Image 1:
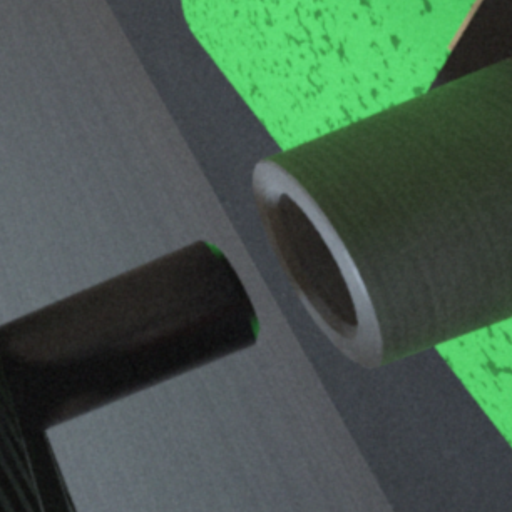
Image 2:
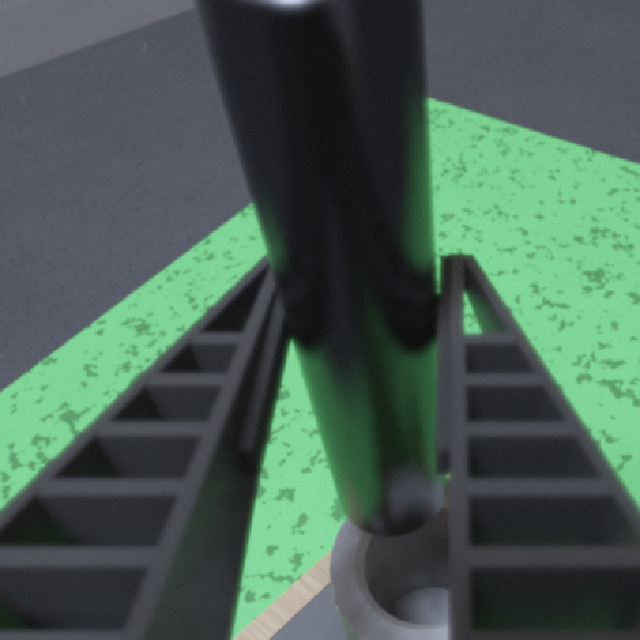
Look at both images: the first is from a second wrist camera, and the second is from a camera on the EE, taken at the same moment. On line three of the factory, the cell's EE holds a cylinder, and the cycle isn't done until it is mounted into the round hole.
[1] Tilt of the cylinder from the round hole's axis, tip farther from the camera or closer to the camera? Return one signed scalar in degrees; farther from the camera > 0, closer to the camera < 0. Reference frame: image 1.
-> +1
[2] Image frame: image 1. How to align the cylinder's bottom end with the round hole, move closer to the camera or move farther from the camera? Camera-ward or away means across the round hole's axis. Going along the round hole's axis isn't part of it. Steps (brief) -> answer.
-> Image 1: tip at [234, 287], round hole at [307, 261]
Image 2: tip at [393, 489], round hole at [424, 558]
Let g be the gap along the axis, d the offset away from image 1's camera, and s the offset downward in image 1
s ≈ -0.3 mm
In image 1 it looks 12.5 mm out along the axis: 0.97 g + 0.26 d = 12.5
In image 2 it looks 12.2 mm out along the axis: 0.42 g + 0.79 d - 0.44 s = 12.2
Solving: g = 10.3 mm, d = 9.8 mm
Answer: closer
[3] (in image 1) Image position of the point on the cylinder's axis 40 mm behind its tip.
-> [24, 375]
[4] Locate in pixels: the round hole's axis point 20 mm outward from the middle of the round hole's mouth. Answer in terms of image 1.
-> [186, 308]
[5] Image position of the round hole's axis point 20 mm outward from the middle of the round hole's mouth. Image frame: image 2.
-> [420, 502]
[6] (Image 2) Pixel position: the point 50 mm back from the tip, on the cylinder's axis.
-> [361, 294]
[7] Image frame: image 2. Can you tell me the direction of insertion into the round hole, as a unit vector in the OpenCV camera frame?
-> [0.01, 0.69, 0.72]
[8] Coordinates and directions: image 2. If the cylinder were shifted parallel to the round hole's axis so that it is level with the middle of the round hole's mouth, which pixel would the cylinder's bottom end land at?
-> [397, 517]
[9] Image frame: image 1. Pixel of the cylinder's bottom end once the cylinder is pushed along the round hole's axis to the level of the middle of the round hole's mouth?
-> [291, 265]
